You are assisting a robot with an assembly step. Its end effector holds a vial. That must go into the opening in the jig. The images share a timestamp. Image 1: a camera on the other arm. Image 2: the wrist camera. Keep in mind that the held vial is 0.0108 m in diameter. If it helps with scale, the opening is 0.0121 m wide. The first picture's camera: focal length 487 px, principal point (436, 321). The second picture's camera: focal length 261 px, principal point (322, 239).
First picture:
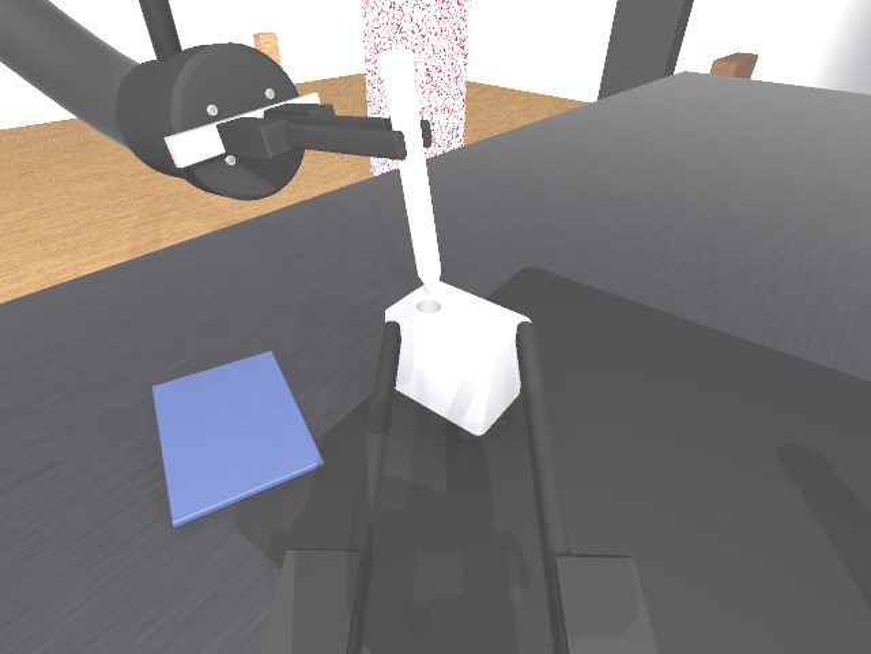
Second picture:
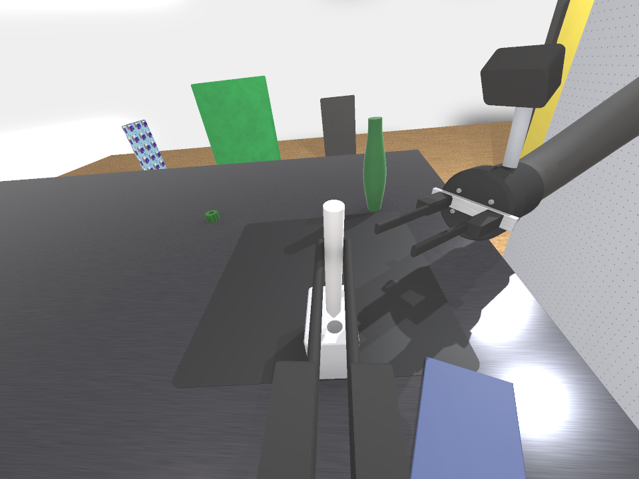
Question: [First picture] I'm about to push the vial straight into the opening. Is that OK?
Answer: Not yet. Swing the vial's tail end 9 deg to the right, pivoting on its lower end. Shift the vial 0.0017 m to the left and 0.0011 m away from the viewer. Then push it straight in.

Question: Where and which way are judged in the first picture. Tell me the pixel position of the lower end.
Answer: (432, 290)

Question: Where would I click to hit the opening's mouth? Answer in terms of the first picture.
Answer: (428, 306)

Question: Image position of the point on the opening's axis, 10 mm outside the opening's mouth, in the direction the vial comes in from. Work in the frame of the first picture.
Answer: (428, 288)

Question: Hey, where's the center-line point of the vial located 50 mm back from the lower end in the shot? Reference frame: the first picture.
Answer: (416, 187)

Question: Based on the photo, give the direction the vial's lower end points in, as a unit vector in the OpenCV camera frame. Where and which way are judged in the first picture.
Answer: [0.13, 0.81, 0.57]

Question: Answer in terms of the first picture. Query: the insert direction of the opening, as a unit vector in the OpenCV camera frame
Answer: [-0.02, 0.81, 0.59]

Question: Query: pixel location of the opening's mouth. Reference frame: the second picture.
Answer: (334, 326)

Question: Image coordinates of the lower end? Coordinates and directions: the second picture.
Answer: (333, 316)

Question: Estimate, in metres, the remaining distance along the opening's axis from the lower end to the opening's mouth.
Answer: 0.0097 m

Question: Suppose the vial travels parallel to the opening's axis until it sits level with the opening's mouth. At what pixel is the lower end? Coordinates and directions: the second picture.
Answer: (334, 324)

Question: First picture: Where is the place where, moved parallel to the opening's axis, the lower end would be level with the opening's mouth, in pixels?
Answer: (432, 307)
